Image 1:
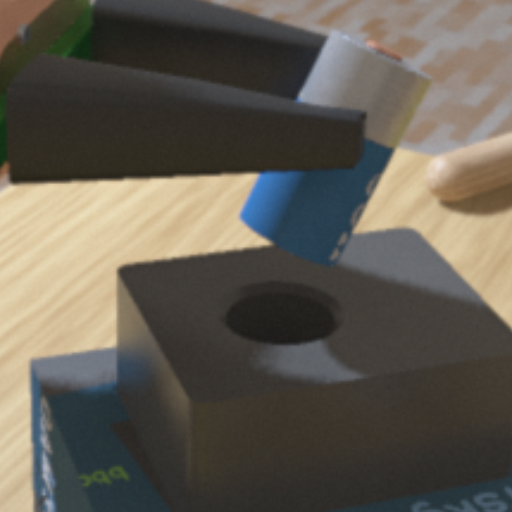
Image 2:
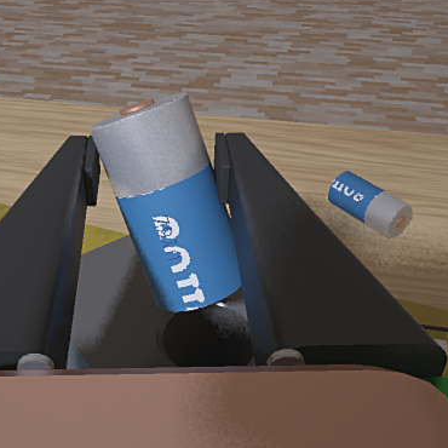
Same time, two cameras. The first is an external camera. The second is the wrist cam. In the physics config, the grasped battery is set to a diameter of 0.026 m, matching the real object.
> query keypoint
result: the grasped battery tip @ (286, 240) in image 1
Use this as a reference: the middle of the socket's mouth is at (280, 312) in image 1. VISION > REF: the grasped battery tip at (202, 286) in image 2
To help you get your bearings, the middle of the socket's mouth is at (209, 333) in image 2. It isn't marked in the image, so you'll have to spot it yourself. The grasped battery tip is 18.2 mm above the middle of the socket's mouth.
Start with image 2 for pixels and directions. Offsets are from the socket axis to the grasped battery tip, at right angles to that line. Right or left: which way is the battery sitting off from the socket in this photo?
left
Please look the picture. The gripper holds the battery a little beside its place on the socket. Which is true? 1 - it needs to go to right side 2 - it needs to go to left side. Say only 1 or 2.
1
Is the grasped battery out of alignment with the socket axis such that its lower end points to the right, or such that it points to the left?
right
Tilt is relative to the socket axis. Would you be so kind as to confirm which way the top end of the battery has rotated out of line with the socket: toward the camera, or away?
Away
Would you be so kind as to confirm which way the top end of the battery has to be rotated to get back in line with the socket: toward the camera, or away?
Toward
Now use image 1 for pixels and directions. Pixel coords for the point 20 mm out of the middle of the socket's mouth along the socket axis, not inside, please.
(284, 238)
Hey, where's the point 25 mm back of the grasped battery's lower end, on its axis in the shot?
(334, 148)
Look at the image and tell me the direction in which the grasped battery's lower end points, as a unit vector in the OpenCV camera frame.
[-0.44, 0.88, 0.15]
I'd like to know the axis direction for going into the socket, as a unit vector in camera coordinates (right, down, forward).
[-0.03, 0.91, 0.41]
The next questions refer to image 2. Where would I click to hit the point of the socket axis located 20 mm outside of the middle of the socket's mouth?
(212, 282)
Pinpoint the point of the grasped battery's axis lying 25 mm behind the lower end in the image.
(170, 201)
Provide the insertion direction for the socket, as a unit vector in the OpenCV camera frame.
[0.02, 0.83, 0.56]
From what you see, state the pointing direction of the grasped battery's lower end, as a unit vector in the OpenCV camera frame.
[0.34, 0.92, 0.20]
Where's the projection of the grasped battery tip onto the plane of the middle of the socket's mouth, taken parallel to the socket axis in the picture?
(200, 333)
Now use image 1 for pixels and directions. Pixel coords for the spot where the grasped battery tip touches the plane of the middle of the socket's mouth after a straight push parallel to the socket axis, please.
(283, 307)
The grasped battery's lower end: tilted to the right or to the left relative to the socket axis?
left
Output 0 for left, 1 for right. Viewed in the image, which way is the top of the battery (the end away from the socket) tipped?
1
